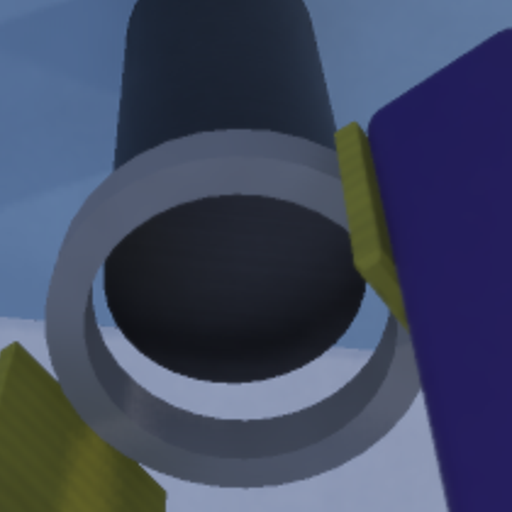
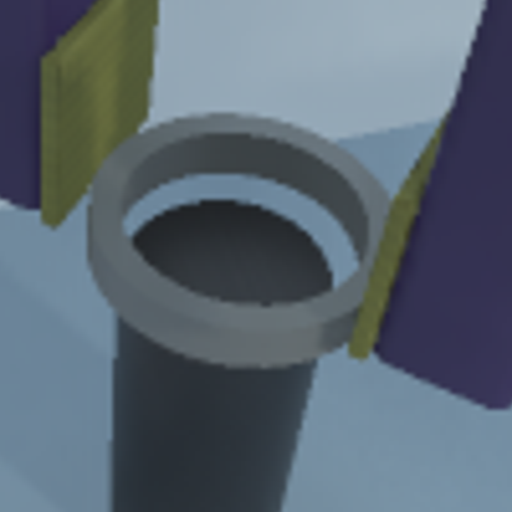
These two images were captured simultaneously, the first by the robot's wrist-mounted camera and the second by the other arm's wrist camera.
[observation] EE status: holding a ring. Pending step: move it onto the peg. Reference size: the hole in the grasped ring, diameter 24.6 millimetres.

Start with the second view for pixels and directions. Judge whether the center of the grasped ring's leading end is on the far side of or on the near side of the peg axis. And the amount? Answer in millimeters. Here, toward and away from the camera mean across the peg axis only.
0.2 mm to the far side
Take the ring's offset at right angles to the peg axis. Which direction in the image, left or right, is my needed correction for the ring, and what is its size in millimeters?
Left, 0.9 mm
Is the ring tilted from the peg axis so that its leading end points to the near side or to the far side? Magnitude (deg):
5 deg to the near side
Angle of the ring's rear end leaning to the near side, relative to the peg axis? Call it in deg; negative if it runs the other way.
-5
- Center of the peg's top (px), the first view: (235, 281)
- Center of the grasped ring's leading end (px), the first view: (241, 298)
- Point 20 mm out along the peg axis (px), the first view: (246, 443)
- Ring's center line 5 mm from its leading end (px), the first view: (240, 332)
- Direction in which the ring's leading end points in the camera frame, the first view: [0.01, -0.45, 0.89]
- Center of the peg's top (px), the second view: (225, 280)
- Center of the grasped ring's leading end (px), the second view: (237, 255)
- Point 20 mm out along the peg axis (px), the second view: (245, 132)
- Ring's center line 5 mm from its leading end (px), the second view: (245, 217)
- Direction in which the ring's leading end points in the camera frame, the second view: [-0.09, 0.56, 0.83]
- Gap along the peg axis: 3.7 mm
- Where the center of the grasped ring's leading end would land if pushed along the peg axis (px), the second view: (234, 280)
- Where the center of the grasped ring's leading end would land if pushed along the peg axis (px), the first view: (239, 273)
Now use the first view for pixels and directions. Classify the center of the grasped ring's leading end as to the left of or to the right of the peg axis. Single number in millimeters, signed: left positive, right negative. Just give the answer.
-0.4
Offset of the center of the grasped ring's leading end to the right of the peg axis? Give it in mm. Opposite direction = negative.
0.4
